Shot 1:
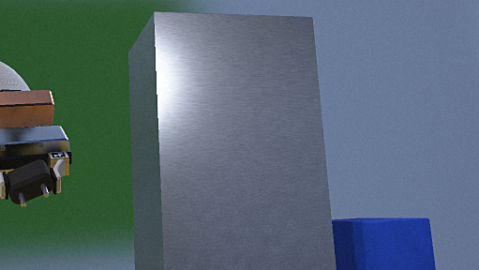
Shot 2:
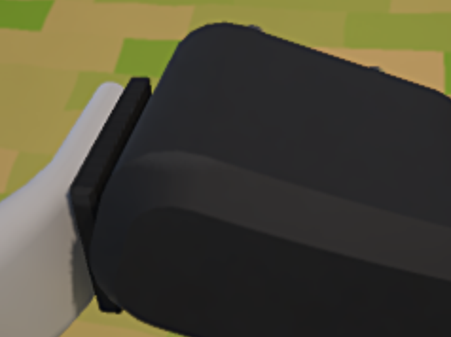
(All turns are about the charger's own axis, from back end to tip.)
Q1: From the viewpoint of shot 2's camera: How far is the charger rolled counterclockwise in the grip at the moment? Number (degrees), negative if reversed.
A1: -20
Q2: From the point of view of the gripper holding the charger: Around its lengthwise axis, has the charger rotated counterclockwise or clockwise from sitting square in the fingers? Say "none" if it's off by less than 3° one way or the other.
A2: clockwise
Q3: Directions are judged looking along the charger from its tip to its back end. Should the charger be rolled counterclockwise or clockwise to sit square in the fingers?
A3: clockwise
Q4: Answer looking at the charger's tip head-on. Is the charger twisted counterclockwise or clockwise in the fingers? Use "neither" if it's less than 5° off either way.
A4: counterclockwise
